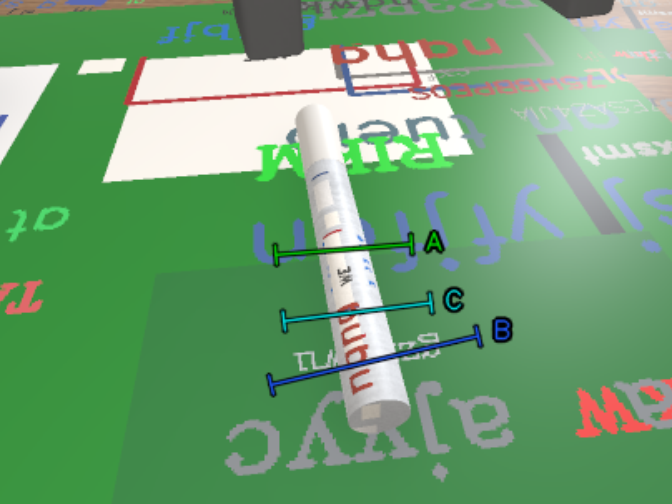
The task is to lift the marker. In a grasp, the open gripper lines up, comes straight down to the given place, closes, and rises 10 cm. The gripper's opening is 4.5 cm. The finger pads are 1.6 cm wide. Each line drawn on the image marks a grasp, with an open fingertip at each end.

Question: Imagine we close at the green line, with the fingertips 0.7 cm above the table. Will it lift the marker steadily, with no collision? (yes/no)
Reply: yes
